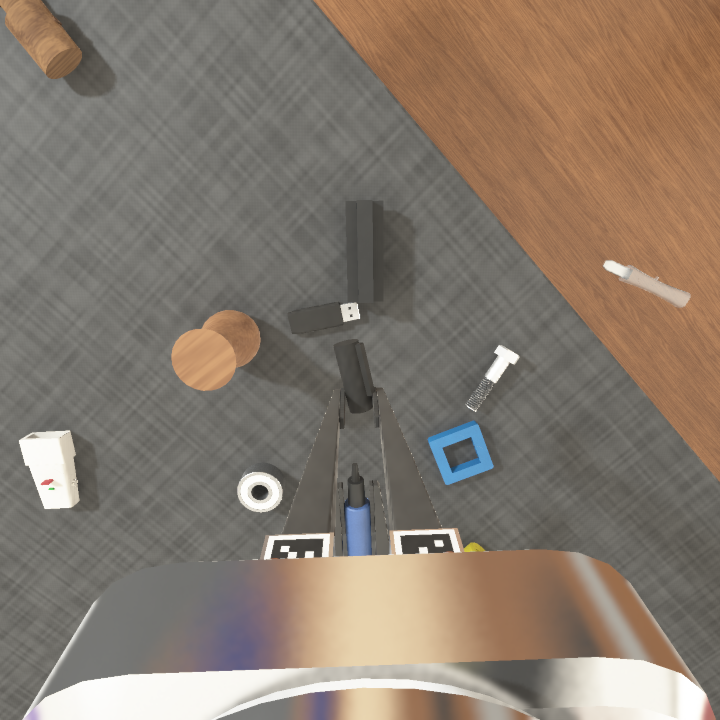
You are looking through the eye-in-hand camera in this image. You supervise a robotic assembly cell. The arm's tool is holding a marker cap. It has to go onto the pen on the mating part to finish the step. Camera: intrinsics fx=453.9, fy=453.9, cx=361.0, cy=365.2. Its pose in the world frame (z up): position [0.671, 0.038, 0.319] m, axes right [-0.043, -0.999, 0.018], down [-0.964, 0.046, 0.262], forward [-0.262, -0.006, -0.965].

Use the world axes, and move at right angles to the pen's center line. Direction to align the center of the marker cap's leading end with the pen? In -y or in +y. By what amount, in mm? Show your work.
Move right ≈ -4.6 mm, along [0.00, -1.00, -0.01]
Move away from the camera ≈ 2.1 mm, along [0.10, 0.01, -1.00]
y: -4.6 × -1.0 + 2.1 × 0.01 = 4.6 mm
Answer: 4.6 mm +y

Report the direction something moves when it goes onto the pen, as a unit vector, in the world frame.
[-1.00, 0.00, -0.10]

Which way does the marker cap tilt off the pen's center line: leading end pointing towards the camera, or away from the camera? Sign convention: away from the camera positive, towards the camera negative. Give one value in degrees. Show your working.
If it were straight, the marker cap would be seen about 64° from end-on
It's seen about 71° from end-on
Its rear end leans 71 - 64 = 7° away from the camera, so its leading end points towards the camera
Answer: -7

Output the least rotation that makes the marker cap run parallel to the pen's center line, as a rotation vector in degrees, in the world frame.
[1, -7, -11]

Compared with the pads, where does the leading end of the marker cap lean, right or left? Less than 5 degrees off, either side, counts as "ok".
right

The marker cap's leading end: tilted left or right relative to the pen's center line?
right

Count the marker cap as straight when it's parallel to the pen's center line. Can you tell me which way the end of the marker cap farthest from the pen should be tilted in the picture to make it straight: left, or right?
Right

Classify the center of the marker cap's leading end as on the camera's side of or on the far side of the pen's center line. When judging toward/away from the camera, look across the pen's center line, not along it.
camera's side
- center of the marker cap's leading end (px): [361, 408]
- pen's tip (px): [354, 464]
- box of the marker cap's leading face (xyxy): [349, 404, 373, 413]
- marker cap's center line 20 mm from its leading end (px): [351, 367]
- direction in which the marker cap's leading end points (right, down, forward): [0.23, 0.94, 0.24]
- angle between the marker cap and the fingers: 99 degrees
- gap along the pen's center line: 30.8 mm
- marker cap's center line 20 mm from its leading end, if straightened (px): [360, 368]
